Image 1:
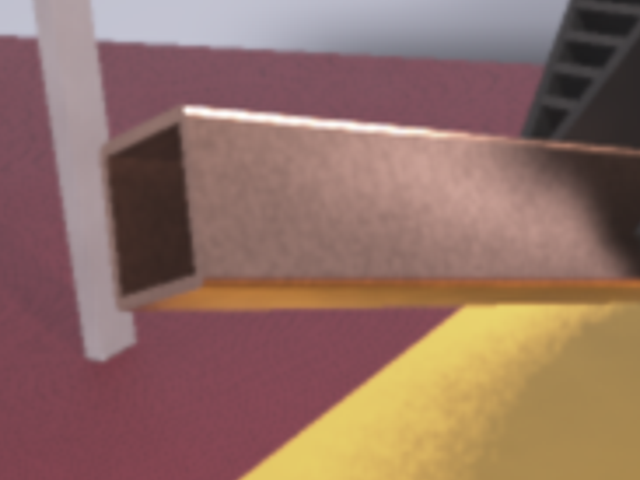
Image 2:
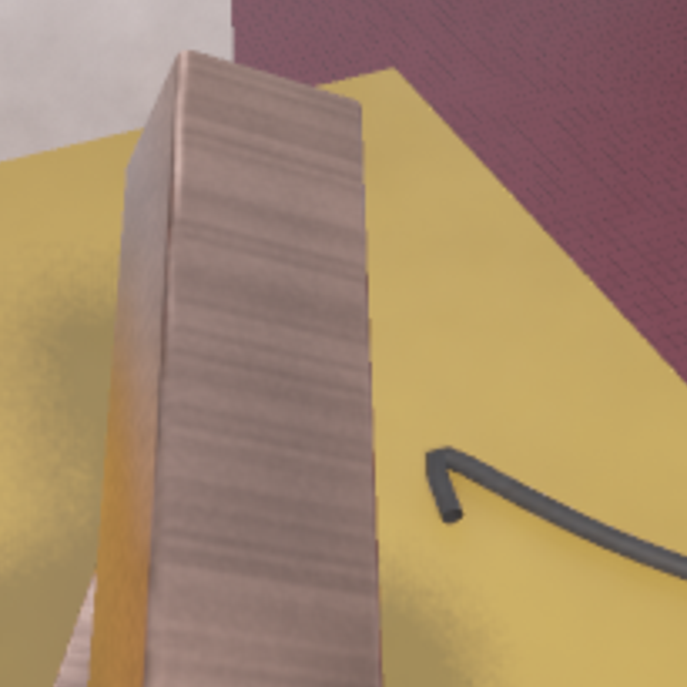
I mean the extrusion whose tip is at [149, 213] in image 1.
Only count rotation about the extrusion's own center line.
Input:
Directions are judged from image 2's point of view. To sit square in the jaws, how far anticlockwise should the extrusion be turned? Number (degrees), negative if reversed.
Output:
22

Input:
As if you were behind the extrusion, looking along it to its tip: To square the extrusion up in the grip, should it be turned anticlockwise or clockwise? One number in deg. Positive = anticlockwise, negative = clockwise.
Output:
22
